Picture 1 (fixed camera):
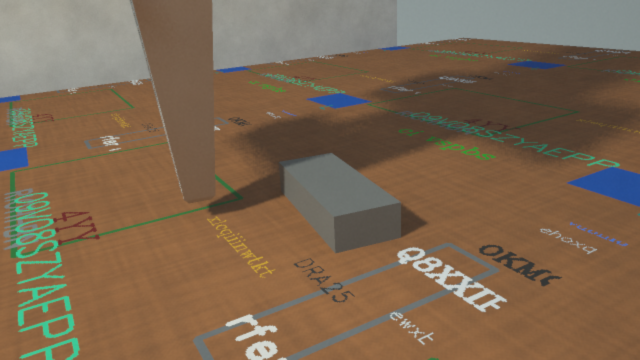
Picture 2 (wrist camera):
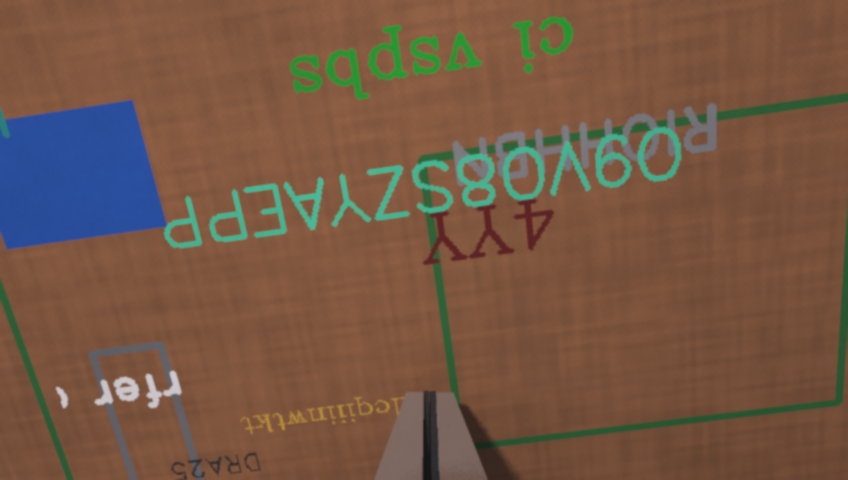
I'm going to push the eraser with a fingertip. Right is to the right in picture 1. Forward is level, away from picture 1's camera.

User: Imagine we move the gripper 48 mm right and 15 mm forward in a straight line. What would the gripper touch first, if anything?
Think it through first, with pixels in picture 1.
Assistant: Path of the gripper's tip: [198, 196] to [338, 174]
Height above the table: 7 mm to 7 mm
After 27 mm, a finger hits the eraser at [283, 165].
Answer: The eraser
